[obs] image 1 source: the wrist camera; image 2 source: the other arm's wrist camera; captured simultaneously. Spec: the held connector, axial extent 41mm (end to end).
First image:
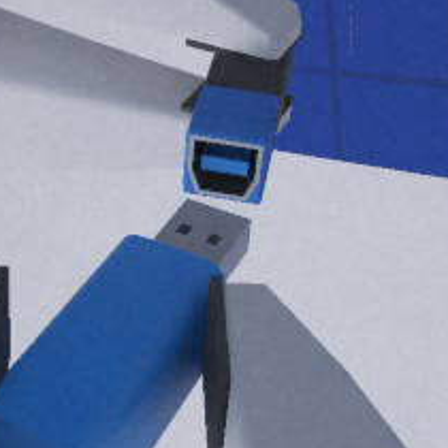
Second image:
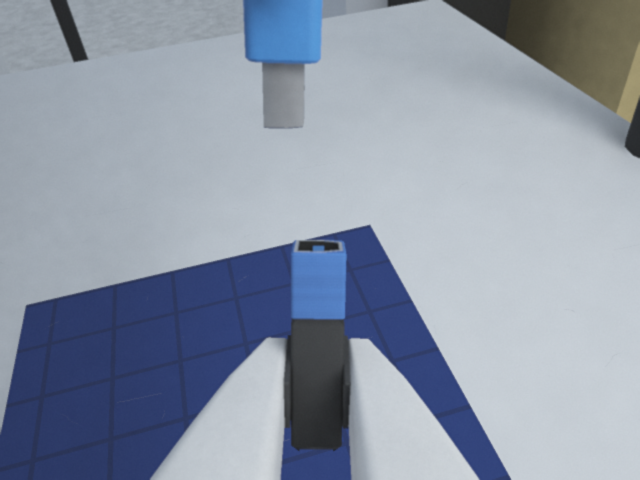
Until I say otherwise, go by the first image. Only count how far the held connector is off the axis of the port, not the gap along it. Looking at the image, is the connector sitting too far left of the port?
No
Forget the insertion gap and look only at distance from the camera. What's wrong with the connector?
Too close to the camera.
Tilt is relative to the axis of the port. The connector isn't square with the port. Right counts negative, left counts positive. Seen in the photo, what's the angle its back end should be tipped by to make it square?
-14.5°
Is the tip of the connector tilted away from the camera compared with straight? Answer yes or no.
no
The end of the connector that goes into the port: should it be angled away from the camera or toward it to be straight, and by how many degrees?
Away from the camera, 3.0°
